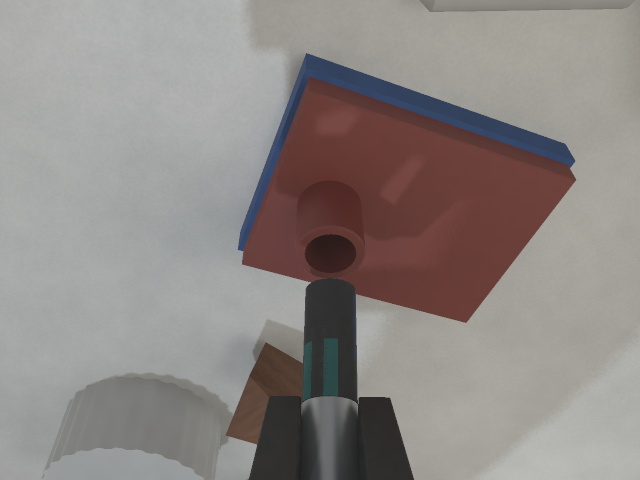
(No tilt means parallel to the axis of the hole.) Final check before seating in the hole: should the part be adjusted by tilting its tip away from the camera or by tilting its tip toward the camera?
It should be adjusted by tilting its tip 16° away from the camera.
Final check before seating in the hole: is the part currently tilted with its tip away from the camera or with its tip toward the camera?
It is tilted with its tip 16° toward the camera.
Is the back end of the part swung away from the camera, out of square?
Yes
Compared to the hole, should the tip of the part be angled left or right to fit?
Left.
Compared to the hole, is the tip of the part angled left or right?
Right.
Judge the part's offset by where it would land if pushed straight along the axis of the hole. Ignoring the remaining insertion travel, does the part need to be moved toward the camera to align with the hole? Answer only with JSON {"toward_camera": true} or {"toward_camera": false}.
{"toward_camera": true}
